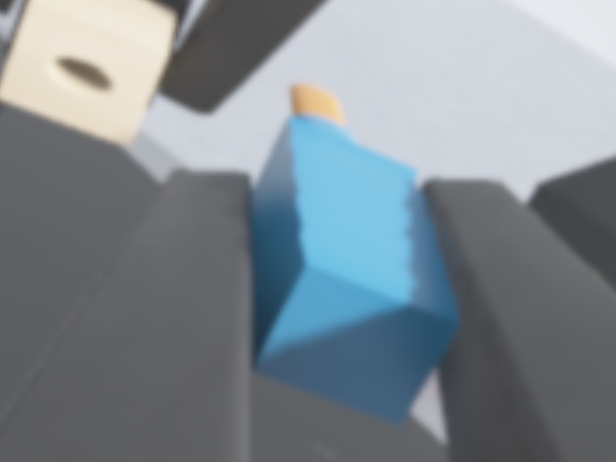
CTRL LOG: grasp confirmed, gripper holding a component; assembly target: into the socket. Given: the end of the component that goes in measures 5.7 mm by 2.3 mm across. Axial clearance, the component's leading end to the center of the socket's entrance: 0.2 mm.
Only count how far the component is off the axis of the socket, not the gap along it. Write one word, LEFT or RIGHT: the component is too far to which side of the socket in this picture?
RIGHT
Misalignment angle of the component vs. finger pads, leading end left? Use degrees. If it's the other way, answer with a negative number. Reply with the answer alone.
1
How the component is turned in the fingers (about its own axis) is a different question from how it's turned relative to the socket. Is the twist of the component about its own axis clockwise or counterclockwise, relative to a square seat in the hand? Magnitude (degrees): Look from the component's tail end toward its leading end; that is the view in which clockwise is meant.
clockwise, 22 degrees
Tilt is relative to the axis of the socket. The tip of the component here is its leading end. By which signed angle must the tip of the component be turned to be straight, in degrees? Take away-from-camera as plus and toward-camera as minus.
-4°
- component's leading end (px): (313, 95)
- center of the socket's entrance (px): (81, 76)
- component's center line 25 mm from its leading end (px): (329, 191)
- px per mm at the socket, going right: 9.9
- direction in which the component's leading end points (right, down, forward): [-0.05, -0.43, 0.90]
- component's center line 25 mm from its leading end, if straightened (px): (323, 207)
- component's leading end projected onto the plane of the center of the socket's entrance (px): (313, 94)
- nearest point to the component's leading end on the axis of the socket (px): (81, 76)
